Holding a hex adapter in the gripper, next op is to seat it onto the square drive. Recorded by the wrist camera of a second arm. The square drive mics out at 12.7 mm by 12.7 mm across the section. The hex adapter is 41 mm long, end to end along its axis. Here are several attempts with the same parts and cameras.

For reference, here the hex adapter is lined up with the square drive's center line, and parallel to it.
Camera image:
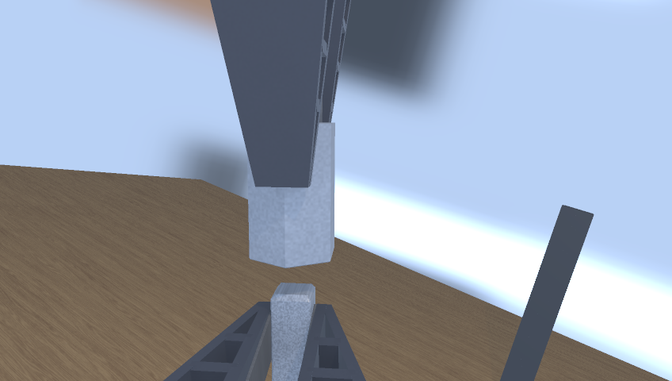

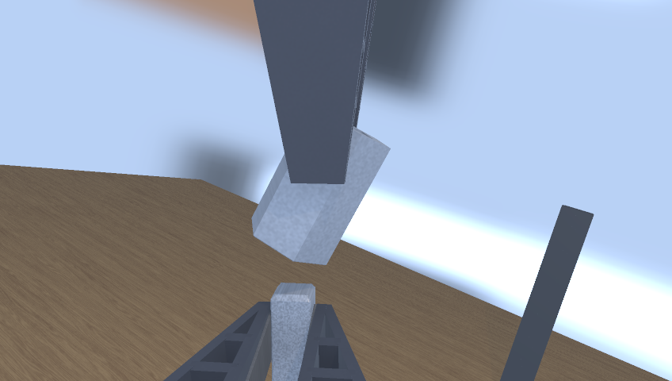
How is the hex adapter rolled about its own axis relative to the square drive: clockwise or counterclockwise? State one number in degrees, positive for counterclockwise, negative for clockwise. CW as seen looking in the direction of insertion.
18
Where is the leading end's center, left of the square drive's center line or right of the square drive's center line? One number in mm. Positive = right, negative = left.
-1.8
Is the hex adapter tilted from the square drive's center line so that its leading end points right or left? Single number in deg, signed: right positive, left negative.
-27
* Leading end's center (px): [287, 241]
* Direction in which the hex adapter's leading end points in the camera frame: [-0.47, 0.87, 0.17]
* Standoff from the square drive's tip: 15.5 mm
